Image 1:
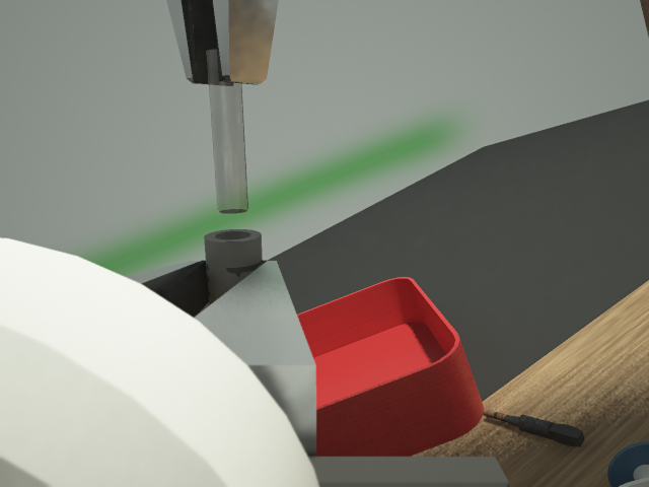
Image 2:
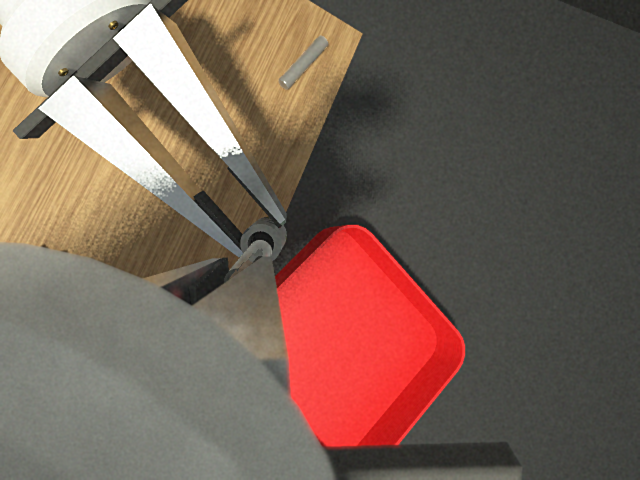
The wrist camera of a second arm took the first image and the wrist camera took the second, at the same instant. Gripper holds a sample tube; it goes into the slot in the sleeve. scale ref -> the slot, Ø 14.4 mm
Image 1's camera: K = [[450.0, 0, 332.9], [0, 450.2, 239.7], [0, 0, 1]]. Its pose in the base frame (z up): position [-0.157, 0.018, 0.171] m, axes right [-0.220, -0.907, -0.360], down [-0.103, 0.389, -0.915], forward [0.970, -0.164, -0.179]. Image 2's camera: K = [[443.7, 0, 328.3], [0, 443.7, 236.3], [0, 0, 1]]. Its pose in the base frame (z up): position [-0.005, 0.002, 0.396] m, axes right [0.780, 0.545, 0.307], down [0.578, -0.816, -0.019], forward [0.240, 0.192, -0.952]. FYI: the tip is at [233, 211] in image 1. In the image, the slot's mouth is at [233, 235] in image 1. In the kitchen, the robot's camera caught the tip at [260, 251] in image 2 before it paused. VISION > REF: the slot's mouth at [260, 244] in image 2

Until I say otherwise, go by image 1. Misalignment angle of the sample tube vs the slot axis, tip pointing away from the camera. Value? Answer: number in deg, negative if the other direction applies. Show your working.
If it were straight, the sample tube would be seen about 80° from end-on
It's seen about 80° from end-on
Its back end leans 80 - 80 = 0°
So: 0

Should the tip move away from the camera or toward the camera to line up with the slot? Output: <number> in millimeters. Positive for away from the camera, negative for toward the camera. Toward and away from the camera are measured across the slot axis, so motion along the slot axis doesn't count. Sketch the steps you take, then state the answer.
Image 1: tip at [233, 211], slot at [233, 235]
Image 2: tip at [260, 251], slot at [260, 244]
Let g be the gap along the axis, d the offset away from image 1's camera, and s the offset to the right in image 1
s ≈ 0.6 mm
In image 1 it looks 9.6 mm out along the axis: 0.97 g + 0.23 d = 9.6
In image 2 it looks 2.1 mm across the axis (right is positive): 1.0 d + 0.02 s = 2.1
Solving: g = 9.4 mm, d = 2.1 mm
So: -2.1
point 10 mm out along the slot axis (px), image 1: [231, 210]
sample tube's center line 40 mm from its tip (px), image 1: [226, 106]
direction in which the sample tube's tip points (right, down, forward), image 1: [0.01, 0.97, 0.23]
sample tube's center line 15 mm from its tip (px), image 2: [256, 257]
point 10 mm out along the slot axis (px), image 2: [257, 248]
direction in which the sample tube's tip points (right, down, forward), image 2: [-0.01, -0.18, 0.98]
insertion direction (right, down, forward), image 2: [0.01, -0.18, 0.98]
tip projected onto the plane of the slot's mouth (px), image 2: [263, 247]
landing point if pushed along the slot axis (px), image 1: [234, 234]
